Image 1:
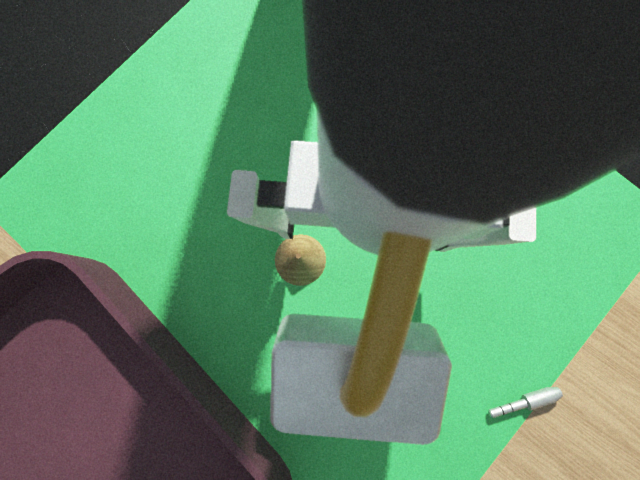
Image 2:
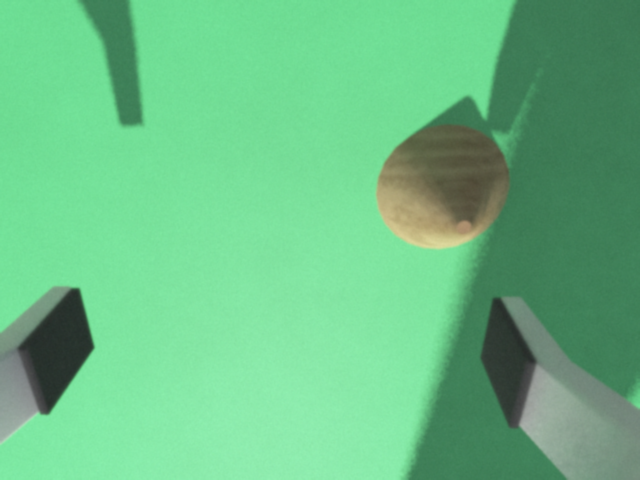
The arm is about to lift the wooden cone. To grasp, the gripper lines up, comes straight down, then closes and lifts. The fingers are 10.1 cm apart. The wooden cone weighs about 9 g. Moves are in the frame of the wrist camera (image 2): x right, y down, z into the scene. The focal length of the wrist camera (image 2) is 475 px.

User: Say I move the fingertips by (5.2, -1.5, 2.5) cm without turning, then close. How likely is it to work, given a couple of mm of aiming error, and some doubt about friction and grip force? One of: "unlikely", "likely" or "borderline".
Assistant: unlikely
